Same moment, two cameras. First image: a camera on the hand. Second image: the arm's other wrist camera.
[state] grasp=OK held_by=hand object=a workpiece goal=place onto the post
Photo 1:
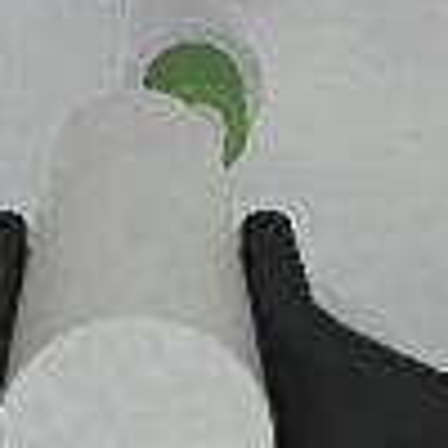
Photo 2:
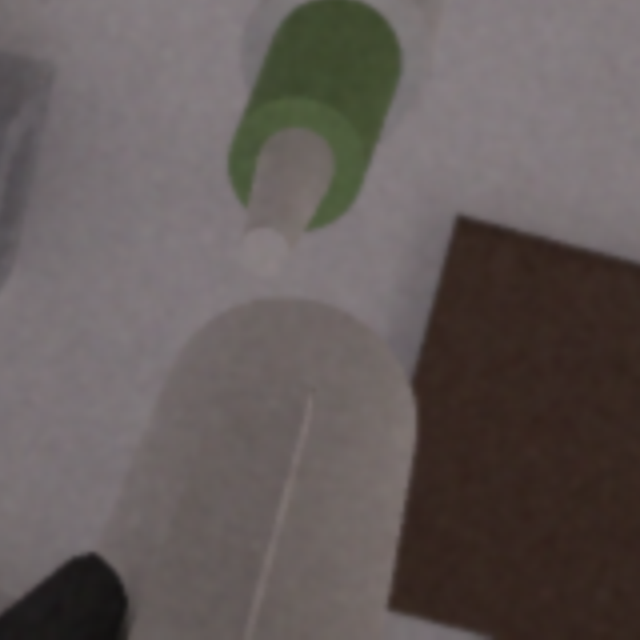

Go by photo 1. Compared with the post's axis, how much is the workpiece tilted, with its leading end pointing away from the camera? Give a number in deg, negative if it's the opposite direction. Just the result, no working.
0.0
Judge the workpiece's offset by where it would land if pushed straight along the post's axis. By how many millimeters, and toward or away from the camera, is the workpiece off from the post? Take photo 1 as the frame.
1.7 mm toward the camera.
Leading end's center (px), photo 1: [134, 173]
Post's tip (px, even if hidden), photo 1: [203, 162]
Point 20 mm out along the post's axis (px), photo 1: [213, 235]
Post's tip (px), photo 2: [263, 252]
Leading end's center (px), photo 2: [288, 418]
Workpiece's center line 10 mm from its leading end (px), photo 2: [249, 549]
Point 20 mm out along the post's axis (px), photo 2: [178, 480]
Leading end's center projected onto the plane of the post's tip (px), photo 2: [312, 337]
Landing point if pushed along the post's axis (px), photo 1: [134, 148]
